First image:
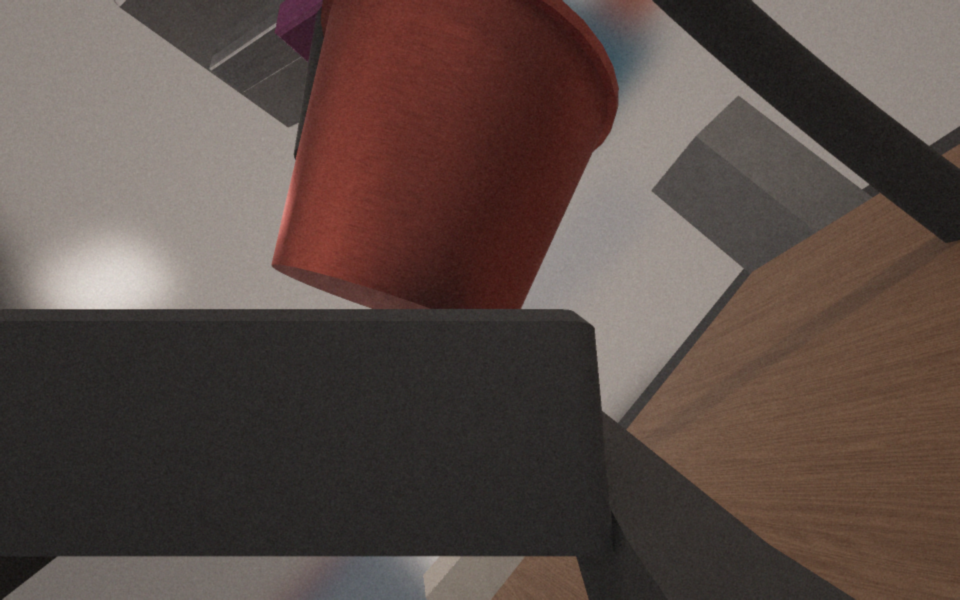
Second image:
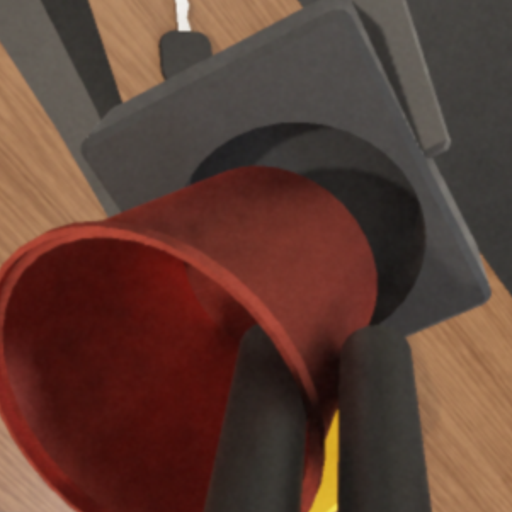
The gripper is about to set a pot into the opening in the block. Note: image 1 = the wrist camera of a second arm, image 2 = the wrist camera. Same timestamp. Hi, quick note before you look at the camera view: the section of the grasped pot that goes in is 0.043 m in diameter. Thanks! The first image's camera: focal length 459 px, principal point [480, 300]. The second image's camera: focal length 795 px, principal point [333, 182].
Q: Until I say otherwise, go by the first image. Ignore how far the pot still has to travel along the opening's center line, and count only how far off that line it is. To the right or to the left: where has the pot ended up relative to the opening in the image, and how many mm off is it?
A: To the right, 2.9 mm

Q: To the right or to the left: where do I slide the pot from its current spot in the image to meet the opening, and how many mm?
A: To the left, 2.9 mm

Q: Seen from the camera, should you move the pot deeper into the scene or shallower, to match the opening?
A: Deeper

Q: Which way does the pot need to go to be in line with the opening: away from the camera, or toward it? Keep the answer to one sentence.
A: It needs to go away from the camera.

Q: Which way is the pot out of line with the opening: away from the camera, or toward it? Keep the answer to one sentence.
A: It is out of line toward the camera.

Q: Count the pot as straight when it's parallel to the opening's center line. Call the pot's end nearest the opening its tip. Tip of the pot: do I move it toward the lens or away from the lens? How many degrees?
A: Toward the lens, 14°

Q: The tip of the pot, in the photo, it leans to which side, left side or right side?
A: left
